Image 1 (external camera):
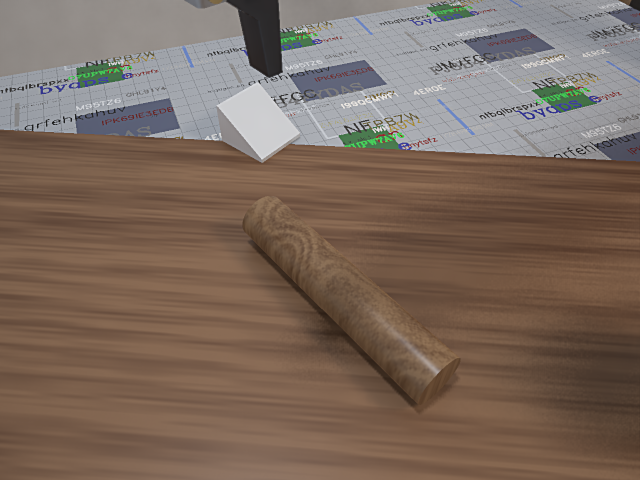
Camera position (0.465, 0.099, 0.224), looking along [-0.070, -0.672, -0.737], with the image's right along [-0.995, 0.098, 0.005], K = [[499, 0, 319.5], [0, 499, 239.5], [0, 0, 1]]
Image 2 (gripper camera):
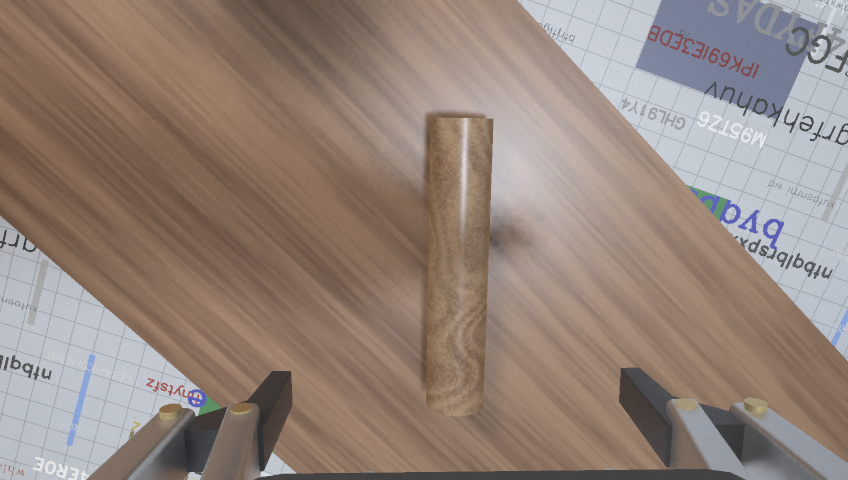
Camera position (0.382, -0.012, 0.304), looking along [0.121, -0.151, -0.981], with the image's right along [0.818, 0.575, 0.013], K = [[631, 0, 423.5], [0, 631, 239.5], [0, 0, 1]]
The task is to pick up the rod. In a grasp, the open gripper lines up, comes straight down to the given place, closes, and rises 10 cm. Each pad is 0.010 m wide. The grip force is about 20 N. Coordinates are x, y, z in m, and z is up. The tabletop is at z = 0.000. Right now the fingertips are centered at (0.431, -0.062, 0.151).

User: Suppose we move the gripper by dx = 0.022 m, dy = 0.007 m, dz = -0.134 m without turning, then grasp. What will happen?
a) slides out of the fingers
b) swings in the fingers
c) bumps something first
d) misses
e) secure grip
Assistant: e

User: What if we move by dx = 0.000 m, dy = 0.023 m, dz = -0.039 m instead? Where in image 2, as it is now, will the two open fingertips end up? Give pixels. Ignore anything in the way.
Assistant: (356, 278) and (626, 276)

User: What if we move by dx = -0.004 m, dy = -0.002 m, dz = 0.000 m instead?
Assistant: (274, 387) and (602, 384)

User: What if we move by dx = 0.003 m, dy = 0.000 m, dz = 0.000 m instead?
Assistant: (300, 394) and (628, 390)

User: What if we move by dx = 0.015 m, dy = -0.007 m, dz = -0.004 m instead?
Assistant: (327, 431) and (642, 428)

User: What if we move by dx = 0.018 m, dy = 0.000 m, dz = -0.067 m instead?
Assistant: (369, 336) and (600, 334)

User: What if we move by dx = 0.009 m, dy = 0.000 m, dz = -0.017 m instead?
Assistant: (329, 380) and (625, 377)

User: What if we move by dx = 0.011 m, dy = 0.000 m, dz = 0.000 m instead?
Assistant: (326, 412) and (651, 408)
